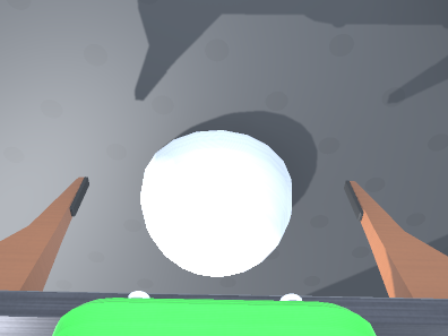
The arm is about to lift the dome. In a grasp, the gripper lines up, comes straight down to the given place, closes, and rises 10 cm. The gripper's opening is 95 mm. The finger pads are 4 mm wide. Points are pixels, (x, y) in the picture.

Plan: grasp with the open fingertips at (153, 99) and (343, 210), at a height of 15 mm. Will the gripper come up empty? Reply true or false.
true
